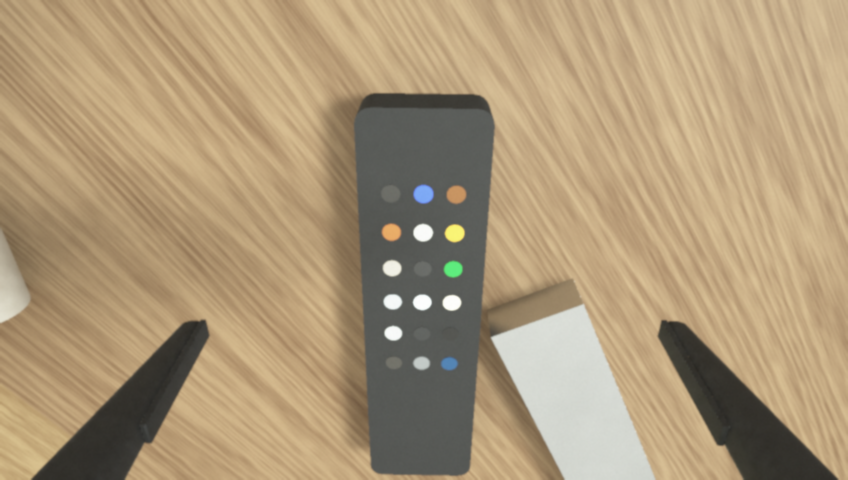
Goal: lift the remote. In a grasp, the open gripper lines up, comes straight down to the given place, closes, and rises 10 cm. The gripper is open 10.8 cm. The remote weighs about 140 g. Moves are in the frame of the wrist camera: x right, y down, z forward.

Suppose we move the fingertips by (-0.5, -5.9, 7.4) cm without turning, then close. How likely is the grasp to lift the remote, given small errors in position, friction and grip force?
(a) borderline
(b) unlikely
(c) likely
c

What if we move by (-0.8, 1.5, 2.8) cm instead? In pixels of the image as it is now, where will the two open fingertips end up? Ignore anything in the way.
(218, 362) and (592, 363)

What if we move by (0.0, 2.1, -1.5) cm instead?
(182, 436) and (687, 438)
